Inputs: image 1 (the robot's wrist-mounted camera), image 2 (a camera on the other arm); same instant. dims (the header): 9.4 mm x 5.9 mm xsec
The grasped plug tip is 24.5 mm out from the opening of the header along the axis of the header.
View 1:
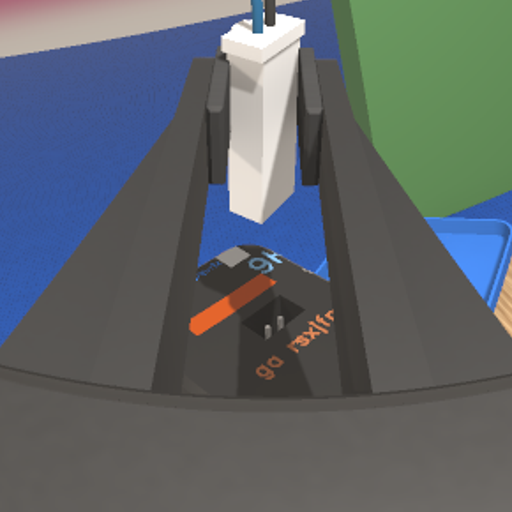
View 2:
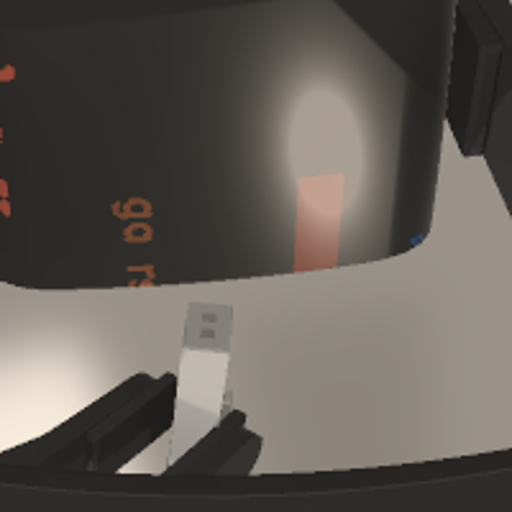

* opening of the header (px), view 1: (273, 316)
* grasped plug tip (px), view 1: (262, 202)
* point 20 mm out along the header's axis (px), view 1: (266, 230)
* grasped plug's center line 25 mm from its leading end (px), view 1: (264, 55)
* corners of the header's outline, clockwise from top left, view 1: (240, 322), (279, 294), (305, 309), (266, 339)
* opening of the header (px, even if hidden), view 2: (198, 169)
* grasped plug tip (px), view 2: (208, 325)
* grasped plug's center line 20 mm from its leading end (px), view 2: (195, 425)
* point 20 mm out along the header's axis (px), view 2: (199, 304)
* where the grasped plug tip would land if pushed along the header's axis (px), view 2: (208, 165)
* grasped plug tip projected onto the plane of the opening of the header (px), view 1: (271, 311)
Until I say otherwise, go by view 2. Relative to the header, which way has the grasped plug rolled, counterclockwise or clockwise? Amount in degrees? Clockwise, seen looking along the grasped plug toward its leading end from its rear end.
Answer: counterclockwise, 12.1°
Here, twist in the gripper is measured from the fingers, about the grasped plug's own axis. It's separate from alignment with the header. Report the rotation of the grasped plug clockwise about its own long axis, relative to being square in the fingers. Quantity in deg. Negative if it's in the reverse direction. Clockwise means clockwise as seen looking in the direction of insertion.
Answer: +31.9
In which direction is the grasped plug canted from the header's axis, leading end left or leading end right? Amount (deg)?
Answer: right, 5.0°
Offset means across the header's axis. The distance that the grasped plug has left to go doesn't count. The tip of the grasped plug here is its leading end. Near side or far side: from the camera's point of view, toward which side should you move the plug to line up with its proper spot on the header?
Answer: Near side
